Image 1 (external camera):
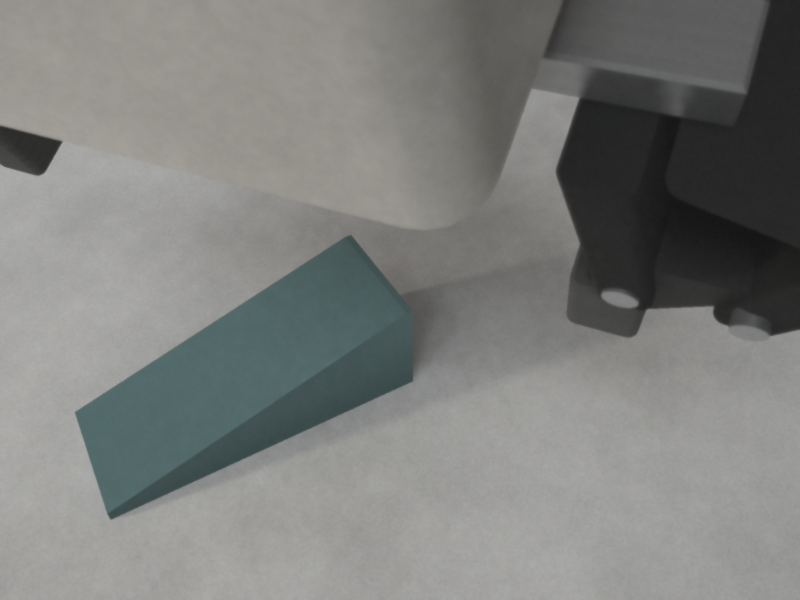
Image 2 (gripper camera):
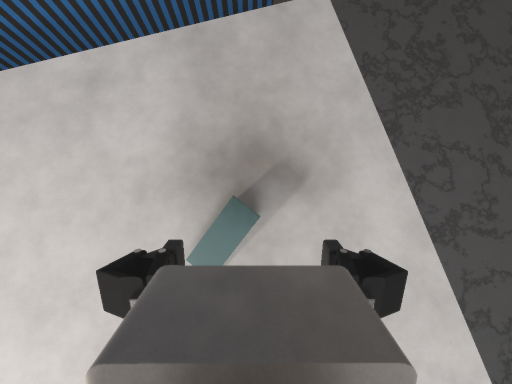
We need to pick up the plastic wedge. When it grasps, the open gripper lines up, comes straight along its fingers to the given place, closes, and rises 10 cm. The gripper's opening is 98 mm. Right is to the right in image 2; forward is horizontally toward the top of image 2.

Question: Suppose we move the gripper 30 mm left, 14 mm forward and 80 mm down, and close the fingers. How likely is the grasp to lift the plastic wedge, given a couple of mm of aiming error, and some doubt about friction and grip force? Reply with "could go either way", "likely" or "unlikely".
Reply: could go either way

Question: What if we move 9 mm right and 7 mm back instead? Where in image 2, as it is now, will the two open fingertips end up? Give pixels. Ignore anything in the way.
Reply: (196, 265) and (334, 265)

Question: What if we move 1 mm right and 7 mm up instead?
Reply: (183, 257) and (326, 257)

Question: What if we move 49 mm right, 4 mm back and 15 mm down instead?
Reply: (252, 258) and (377, 258)

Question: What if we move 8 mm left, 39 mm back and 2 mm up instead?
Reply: (168, 315) and (312, 315)
